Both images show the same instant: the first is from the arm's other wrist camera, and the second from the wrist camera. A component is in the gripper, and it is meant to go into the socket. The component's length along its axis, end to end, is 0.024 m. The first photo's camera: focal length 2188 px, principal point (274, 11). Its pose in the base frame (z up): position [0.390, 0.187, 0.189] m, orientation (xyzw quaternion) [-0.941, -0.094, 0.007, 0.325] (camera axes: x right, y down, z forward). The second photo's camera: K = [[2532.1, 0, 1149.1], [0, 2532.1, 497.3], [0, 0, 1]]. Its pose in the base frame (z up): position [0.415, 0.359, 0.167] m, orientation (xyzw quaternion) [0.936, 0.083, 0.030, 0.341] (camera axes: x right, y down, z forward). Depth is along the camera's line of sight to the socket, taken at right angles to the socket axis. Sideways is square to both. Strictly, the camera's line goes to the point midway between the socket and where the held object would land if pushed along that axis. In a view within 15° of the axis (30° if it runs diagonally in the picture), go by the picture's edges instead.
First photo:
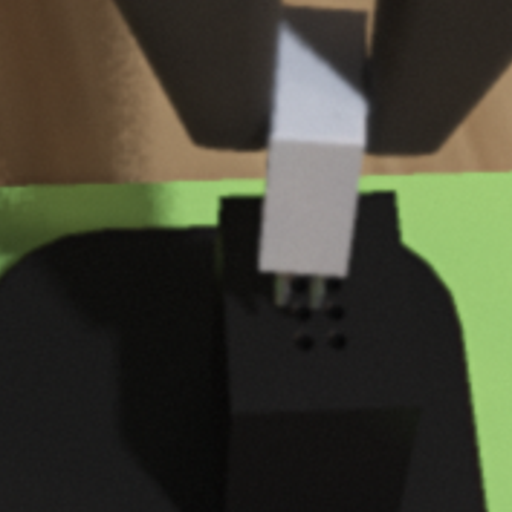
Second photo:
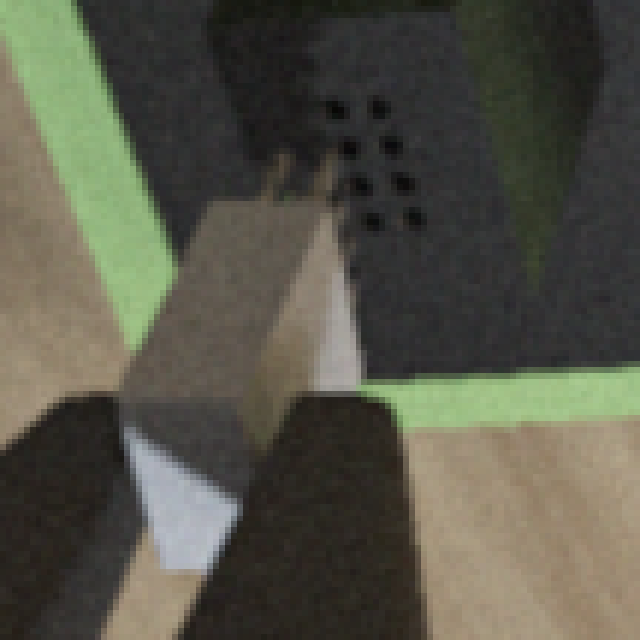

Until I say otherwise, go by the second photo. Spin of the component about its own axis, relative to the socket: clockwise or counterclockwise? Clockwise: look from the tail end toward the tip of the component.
clockwise
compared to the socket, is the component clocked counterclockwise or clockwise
clockwise
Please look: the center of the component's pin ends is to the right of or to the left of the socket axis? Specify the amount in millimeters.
left, 1.5 mm
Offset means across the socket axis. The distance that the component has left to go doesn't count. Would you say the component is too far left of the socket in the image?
Yes
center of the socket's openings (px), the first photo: (317, 297)
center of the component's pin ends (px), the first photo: (300, 257)
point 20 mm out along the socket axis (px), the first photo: (335, 152)
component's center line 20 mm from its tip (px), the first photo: (317, 103)
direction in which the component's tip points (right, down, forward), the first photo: [-0.05, 0.61, 0.79]
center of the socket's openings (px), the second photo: (374, 166)
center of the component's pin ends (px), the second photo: (321, 217)
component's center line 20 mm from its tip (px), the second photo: (221, 441)
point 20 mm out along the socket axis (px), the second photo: (283, 376)
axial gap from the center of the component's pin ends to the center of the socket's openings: 5.6 mm
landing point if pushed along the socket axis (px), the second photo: (345, 164)
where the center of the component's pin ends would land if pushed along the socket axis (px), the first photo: (296, 294)
